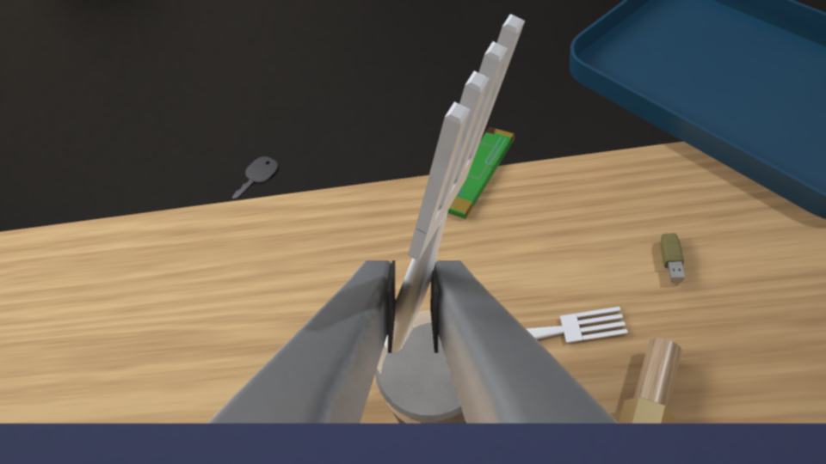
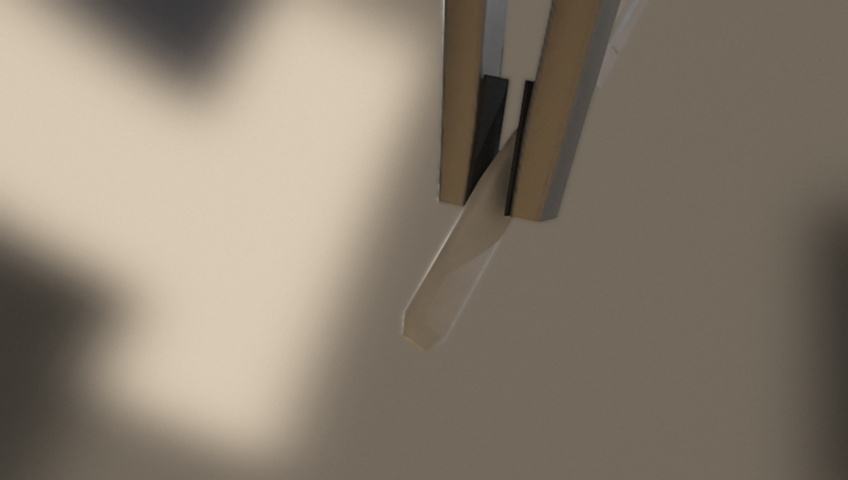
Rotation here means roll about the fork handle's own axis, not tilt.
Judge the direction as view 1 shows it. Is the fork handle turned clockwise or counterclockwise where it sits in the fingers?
Clockwise
